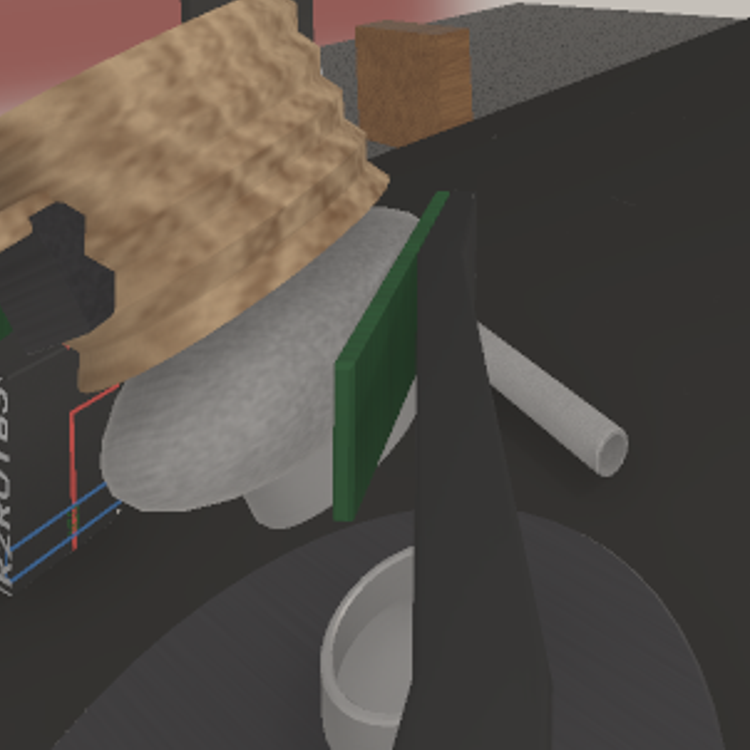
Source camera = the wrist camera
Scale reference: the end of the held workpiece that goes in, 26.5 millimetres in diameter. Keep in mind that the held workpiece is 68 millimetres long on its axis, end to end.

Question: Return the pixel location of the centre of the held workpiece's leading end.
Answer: [345, 447]

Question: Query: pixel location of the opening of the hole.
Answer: [423, 618]

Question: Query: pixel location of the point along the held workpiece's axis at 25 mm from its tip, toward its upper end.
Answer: [268, 303]

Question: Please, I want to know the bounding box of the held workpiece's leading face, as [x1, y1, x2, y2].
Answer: [263, 379, 421, 529]

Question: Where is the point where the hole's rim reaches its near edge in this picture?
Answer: [430, 702]

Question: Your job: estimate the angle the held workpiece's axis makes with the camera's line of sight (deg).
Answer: 67.9

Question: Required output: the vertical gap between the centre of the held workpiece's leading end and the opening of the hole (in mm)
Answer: 30

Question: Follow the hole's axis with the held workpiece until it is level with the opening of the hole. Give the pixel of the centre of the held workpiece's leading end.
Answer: [353, 653]

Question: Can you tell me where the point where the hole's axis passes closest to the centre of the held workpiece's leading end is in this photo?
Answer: [414, 421]

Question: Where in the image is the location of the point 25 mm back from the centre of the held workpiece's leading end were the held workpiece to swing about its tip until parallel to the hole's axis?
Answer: [339, 281]

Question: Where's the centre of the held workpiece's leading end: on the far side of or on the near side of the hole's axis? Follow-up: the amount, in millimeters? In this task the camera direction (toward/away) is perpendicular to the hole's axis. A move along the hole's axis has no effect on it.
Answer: 2 mm to the near side

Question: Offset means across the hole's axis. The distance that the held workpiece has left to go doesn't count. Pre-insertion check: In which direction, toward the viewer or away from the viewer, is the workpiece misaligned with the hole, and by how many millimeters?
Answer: Toward the viewer, 2 mm

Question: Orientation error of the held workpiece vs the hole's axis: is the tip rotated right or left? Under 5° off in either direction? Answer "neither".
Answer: right

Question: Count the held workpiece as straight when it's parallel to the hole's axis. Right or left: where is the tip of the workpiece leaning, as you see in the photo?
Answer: right

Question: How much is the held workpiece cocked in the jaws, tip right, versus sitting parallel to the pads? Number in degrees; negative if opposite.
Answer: 29.2
